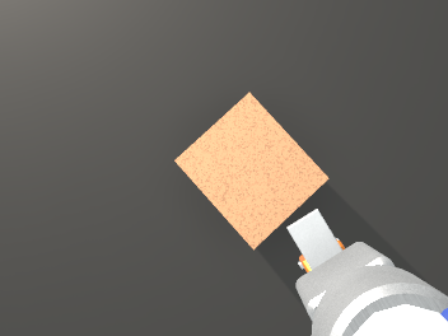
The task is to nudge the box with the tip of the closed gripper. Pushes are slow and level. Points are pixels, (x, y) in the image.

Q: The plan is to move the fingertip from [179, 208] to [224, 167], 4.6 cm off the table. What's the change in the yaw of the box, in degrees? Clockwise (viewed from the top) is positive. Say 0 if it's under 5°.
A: 11
